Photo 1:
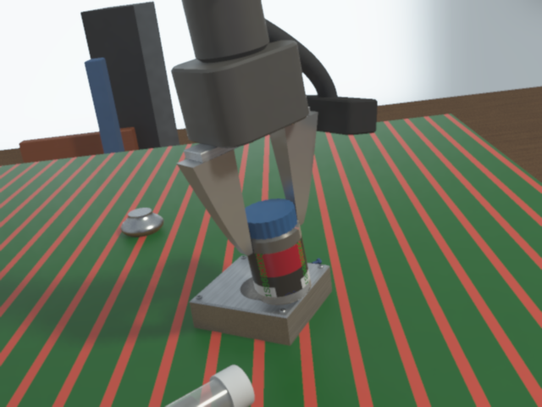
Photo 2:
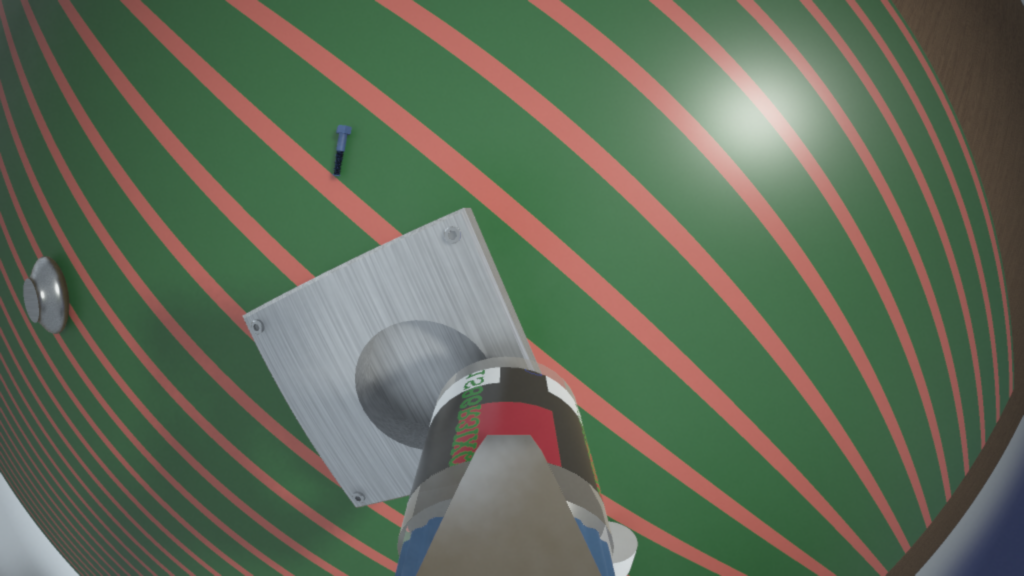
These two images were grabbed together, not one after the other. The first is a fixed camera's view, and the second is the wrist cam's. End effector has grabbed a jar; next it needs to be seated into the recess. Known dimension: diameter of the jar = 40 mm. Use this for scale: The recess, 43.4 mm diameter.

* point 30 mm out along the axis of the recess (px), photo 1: (263, 250)
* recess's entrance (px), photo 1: (268, 285)
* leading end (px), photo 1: (284, 290)
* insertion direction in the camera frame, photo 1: [0.12, 0.93, 0.35]
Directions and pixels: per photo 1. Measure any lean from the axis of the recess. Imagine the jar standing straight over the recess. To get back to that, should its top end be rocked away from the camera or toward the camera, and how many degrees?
Away from the camera, 2.5 degrees.
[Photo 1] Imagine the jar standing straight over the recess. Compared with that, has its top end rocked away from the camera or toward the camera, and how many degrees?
Toward the camera, 2.5 degrees.
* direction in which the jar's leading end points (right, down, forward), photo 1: [0.19, 0.90, 0.39]
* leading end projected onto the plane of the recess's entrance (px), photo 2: (506, 405)
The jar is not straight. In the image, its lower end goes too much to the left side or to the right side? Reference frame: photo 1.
right
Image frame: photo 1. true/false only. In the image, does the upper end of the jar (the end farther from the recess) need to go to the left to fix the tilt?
false
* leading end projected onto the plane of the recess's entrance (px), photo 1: (285, 298)
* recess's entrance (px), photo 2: (423, 390)
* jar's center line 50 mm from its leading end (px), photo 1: (270, 229)
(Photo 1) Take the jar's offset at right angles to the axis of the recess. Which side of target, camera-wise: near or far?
Near.
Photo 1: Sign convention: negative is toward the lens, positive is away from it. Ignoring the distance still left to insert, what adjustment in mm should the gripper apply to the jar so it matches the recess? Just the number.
22.5
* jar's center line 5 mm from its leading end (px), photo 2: (506, 426)
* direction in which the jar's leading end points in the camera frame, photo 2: [0.00, -0.27, 0.96]
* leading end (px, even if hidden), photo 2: (506, 416)
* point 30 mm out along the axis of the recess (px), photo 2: (400, 444)
